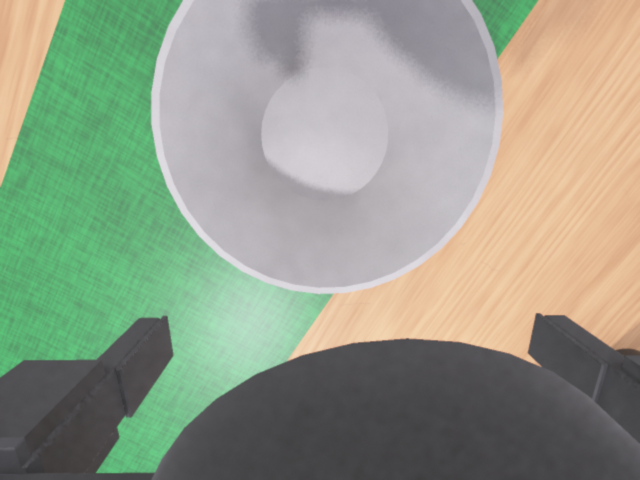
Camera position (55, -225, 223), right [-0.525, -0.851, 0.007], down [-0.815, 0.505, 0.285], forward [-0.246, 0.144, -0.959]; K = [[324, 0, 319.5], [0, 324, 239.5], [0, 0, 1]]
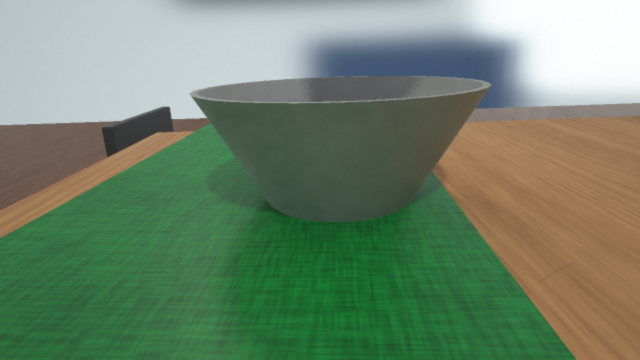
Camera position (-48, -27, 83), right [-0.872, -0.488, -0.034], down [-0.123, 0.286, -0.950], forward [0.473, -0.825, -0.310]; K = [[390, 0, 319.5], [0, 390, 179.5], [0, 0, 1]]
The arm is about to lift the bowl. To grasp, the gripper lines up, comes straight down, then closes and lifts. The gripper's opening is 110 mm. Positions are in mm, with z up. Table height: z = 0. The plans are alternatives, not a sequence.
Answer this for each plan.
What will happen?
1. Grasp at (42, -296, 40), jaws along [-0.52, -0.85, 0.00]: It swings in the fingers, since they grip too far from its center of mass.
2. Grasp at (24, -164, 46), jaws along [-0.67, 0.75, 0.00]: It swings in the fingers, since they grip too far from its center of mass.
